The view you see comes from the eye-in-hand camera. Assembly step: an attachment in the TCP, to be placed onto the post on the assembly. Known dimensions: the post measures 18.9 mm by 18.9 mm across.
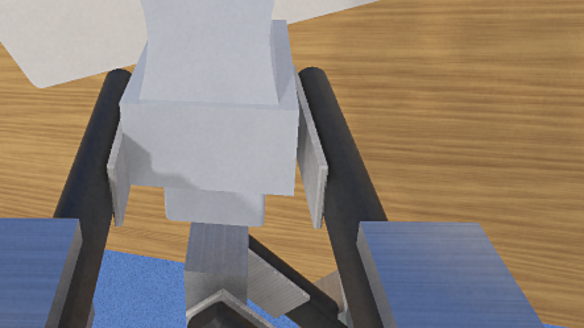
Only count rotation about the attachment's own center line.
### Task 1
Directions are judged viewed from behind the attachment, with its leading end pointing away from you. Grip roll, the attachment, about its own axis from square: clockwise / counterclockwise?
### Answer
Clockwise
